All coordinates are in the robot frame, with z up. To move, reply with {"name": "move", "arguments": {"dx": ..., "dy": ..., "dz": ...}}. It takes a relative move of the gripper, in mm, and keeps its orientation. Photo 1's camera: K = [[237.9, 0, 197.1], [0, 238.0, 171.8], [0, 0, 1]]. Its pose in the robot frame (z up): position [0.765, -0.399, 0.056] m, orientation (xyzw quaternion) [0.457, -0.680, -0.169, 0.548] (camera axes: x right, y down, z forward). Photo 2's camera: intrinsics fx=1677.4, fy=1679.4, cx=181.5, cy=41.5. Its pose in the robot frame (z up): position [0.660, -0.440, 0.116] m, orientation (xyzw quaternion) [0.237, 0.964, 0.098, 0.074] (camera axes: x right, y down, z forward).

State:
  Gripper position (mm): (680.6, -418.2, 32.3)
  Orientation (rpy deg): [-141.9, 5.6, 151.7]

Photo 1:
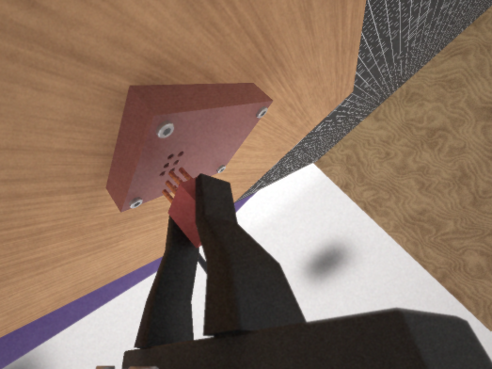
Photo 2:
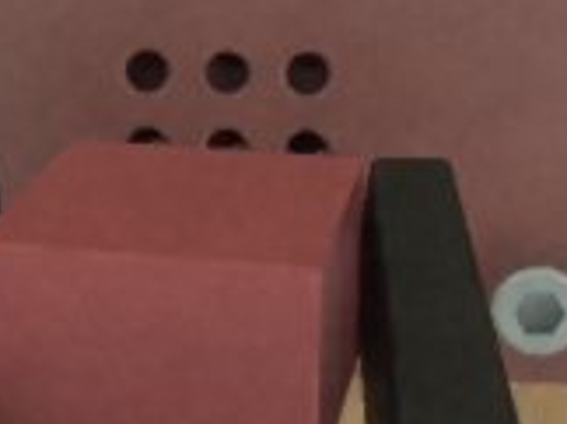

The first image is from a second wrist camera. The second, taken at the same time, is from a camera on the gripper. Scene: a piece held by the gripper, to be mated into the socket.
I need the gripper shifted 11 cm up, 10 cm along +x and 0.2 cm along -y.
{"name": "move", "arguments": {"dx": 100.0, "dy": -2.0, "dz": 110.0}}
